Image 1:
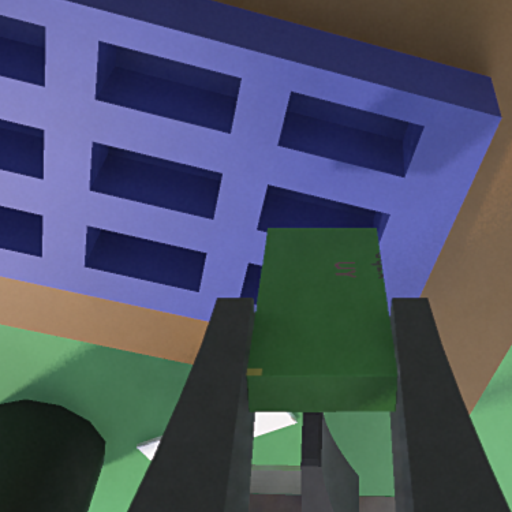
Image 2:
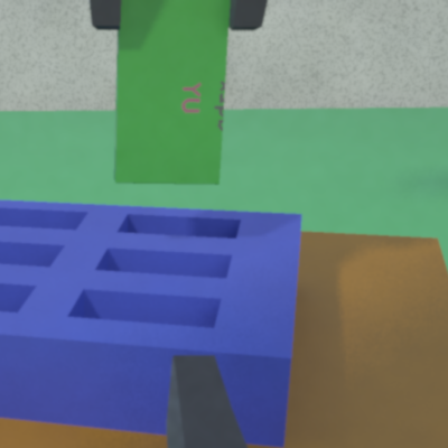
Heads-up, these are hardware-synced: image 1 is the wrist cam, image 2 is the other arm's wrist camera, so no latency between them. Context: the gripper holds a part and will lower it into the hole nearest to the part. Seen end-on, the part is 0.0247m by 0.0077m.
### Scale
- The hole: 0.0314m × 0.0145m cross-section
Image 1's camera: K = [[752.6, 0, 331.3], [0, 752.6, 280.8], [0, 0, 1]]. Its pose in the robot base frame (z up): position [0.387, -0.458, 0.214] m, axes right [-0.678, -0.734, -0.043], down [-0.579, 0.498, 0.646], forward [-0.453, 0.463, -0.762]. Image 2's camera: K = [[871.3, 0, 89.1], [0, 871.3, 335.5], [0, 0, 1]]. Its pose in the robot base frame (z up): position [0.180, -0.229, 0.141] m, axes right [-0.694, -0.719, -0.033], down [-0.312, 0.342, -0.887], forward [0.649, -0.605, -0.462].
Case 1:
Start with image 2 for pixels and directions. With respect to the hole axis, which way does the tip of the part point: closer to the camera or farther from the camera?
closer

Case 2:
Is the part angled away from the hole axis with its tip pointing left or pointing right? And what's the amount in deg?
2° left

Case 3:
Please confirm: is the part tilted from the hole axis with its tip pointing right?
no

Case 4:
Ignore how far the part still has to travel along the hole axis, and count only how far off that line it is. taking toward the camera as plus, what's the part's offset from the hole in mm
-7.2 mm

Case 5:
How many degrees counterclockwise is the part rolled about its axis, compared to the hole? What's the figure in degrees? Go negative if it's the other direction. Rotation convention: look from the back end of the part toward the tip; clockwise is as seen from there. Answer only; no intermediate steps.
15

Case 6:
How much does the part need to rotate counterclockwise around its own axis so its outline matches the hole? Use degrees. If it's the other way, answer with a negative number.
-15
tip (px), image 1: (322, 242)
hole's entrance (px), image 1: (322, 222)
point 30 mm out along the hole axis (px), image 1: (315, 301)
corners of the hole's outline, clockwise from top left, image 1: (267, 184), (390, 214), (373, 257), (256, 230)
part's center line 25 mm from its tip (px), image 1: (322, 299)
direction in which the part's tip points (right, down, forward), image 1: [-0.01, -0.50, 0.87]
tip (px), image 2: (165, 181)
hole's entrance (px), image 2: (164, 262)
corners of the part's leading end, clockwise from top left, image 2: (113, 179), (214, 180), (219, 184), (115, 183)
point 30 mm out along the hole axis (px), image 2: (165, 140)
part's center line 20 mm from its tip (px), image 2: (169, 95)
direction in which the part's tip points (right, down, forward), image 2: [-0.02, 0.96, 0.29]
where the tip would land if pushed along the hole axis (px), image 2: (165, 251)
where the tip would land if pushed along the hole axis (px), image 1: (326, 198)

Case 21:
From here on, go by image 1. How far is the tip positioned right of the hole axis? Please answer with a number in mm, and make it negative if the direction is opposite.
0.4
